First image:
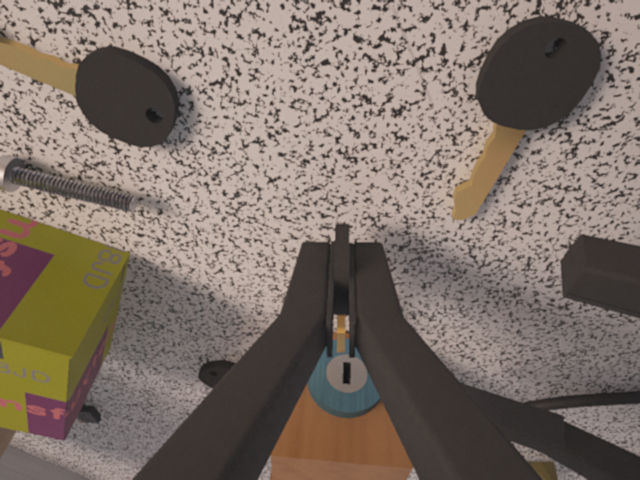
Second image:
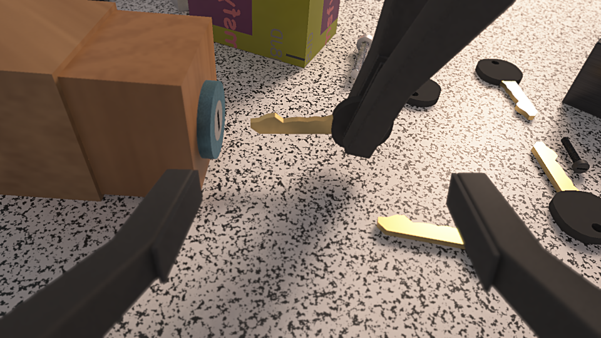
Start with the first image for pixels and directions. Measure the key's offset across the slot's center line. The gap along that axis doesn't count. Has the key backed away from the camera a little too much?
Yes
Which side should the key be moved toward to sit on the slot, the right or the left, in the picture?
right
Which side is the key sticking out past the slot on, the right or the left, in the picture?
left
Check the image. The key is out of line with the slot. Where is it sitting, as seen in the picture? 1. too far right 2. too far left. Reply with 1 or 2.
2
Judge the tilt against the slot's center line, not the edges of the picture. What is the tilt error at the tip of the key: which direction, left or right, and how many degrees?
Right, 4°
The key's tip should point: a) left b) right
a
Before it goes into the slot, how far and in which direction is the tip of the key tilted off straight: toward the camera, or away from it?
2° away from the camera
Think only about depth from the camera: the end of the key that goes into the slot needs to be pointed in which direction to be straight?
Toward the camera
